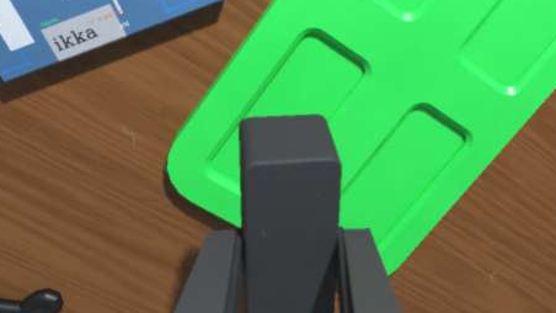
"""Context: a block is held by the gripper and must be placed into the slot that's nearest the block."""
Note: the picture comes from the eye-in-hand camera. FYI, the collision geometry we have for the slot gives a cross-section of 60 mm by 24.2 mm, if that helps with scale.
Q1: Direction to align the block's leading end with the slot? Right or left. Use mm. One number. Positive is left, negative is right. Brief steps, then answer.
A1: Leading end at (282, 209), slot at (286, 120)
Gap along the axis ≈ 45.3 mm
Pushed straight in, it lands at (280, 135)
Its miss has a component of 7.1 px left
Scale that way ≈ 3.05 px/mm
Offset = 7.1 / 3.05 = 2.3 mm
=> -2.3
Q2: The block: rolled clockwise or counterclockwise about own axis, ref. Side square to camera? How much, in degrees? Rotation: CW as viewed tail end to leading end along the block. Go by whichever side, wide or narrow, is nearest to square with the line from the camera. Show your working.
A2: Across its leading end, its midline runs from (242, 212) to (321, 206)
Square to the camera, that would run from (243, 217) to (321, 201)
So it's rolled about 9° clockwise
=> 9 degrees clockwise
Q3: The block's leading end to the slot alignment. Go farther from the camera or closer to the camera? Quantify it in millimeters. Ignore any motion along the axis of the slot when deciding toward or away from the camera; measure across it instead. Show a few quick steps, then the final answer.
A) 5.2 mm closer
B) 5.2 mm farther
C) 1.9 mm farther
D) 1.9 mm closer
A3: Leading end at (282, 209), slot at (286, 120)
Gap along the axis ≈ 45.3 mm
Pushed straight in, it lands at (280, 135)
Its miss has a component of 14.3 px farther from the camera
Scale that way ≈ 2.74 px/mm
Offset = 14.3 / 2.74 = 5.2 mm
=> A
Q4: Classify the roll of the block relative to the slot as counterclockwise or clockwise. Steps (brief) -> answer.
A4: Across its leading end, its midline runs from (242, 212) to (321, 206)
Matched to the slot, that would run from (249, 193) to (314, 225)
So it's rolled about 35° counterclockwise
=> counterclockwise
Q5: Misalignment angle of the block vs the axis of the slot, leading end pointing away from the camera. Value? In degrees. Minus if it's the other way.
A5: -4
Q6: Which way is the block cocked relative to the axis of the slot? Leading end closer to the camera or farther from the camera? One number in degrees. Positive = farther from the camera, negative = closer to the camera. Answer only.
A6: -4
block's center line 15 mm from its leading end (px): (288, 244)
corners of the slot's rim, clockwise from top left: (310, 28), (370, 70), (265, 203), (204, 170)
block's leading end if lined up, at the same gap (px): (290, 192)
